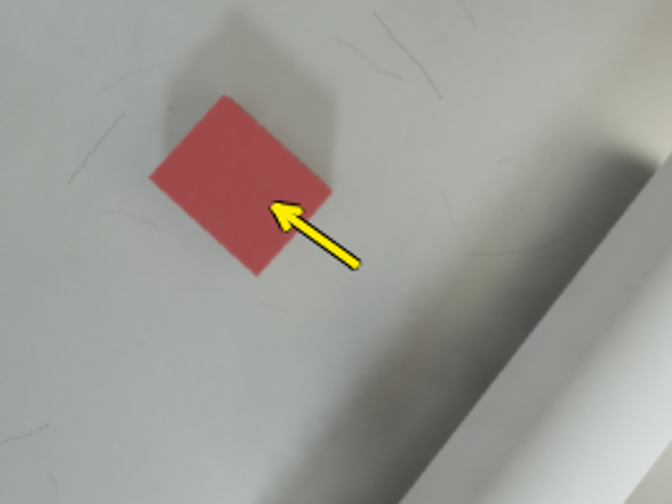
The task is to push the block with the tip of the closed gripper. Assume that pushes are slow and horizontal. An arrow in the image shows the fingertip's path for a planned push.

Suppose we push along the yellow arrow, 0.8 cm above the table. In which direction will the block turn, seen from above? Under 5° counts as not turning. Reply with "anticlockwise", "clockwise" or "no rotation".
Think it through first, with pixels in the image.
The push goes from (355, 264) to (276, 207).
In the image, it goes mostly left.
The center of mass is at (243, 183).
The push's line passes through the center of mass.
Pushing left, through the center of mass, slides it with almost no turn.
Answer: no rotation
